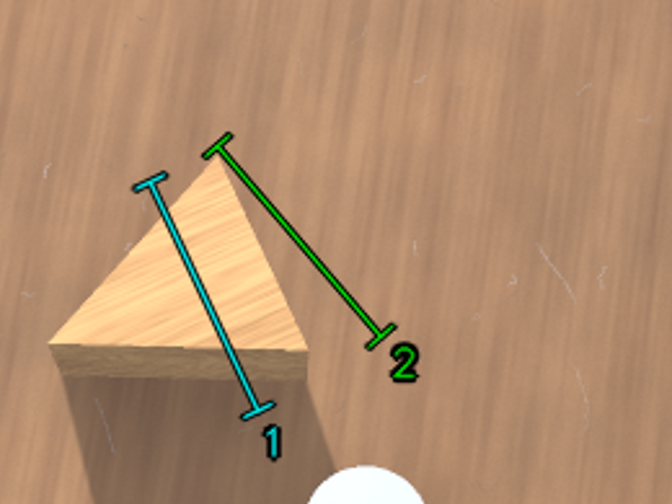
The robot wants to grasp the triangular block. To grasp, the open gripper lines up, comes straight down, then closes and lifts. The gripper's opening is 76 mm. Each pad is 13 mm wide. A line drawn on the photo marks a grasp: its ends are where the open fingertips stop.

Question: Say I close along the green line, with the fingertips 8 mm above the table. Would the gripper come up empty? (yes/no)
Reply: yes
